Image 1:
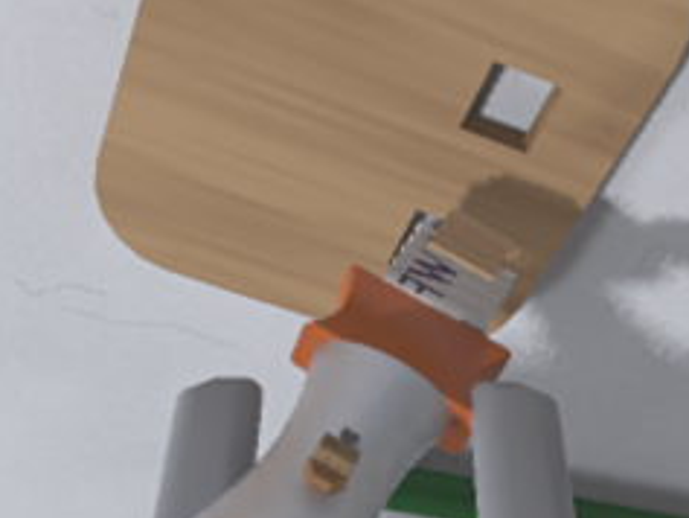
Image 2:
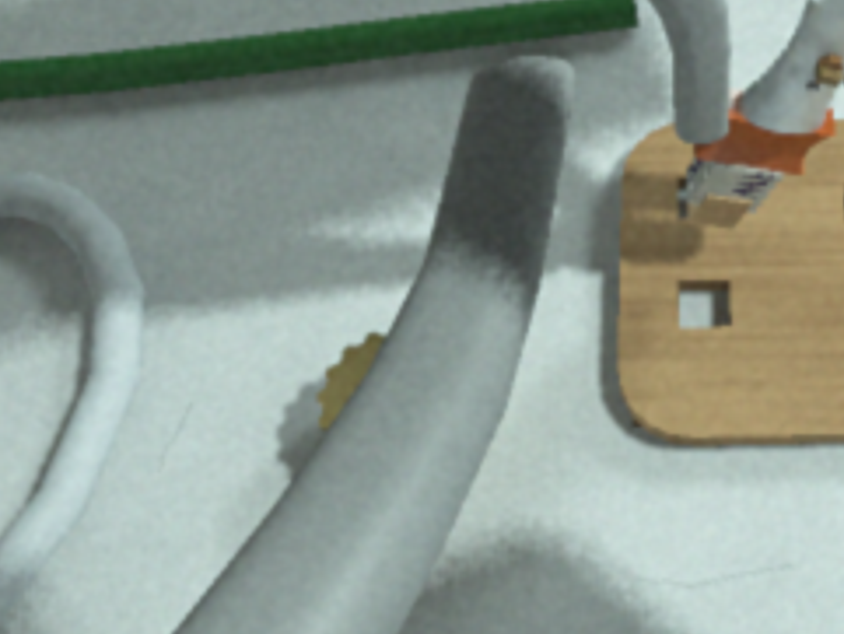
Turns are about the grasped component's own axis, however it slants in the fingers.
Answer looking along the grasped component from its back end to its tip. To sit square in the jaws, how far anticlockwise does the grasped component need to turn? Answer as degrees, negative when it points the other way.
21
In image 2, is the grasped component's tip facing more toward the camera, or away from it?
away
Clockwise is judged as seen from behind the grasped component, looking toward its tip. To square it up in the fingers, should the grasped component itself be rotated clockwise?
no
